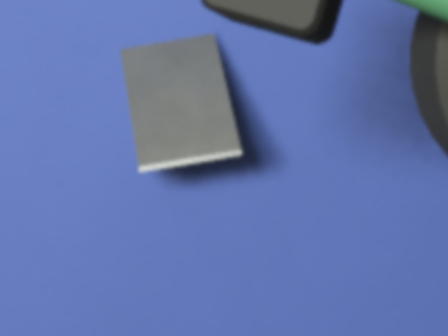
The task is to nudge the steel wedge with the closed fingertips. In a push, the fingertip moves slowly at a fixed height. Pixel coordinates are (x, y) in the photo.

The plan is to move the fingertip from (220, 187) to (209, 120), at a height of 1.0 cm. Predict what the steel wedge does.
It slides, and turns counterclockwise by about 40° (seen from above).
